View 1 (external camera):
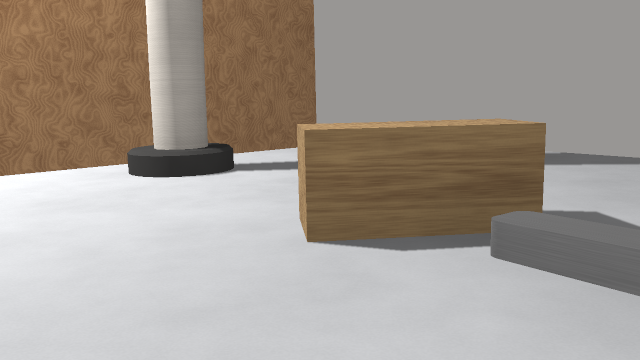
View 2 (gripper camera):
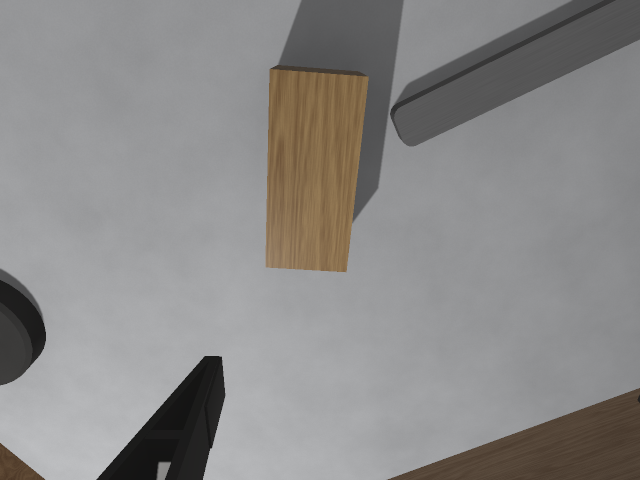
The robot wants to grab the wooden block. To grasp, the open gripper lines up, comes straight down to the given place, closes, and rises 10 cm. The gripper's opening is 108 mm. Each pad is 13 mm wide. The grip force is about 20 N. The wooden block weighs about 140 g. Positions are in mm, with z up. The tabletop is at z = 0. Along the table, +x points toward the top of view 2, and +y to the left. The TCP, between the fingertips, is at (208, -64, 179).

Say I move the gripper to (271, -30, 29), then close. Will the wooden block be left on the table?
No.
